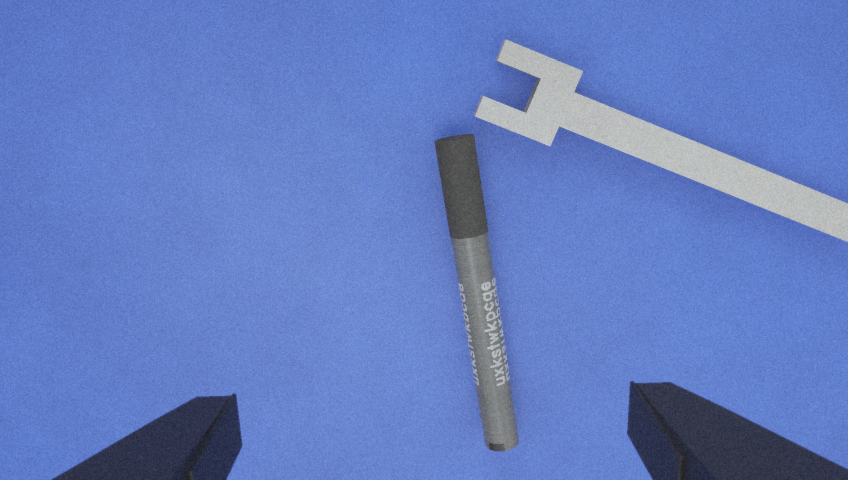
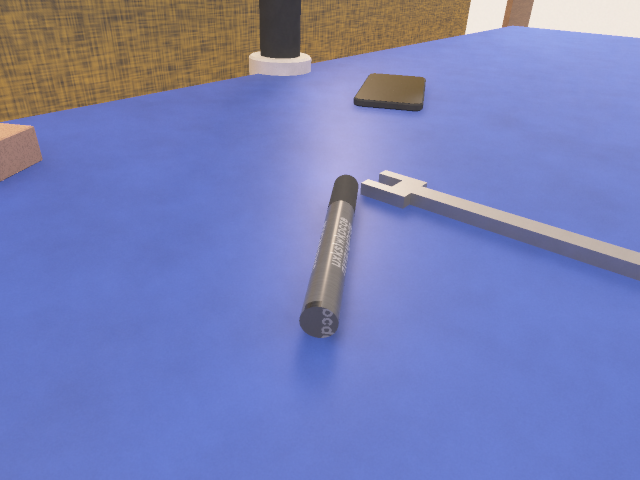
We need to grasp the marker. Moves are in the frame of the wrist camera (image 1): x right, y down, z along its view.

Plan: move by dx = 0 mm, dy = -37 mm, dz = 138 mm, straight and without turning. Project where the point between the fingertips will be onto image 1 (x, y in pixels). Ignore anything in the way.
[427, 218]

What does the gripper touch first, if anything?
Nothing
